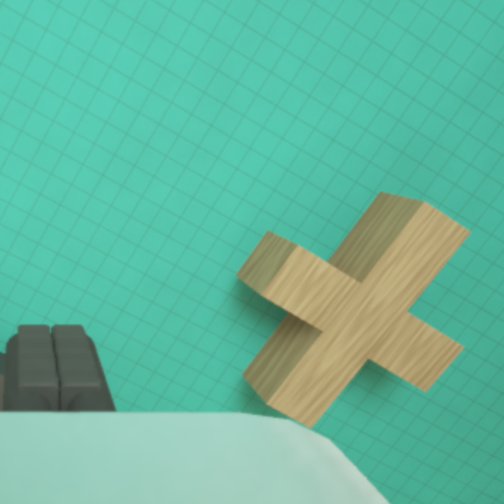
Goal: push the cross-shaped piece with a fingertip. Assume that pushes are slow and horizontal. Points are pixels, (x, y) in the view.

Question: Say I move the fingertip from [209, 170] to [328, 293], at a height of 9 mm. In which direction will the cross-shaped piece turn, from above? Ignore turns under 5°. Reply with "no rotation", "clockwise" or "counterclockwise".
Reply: no rotation
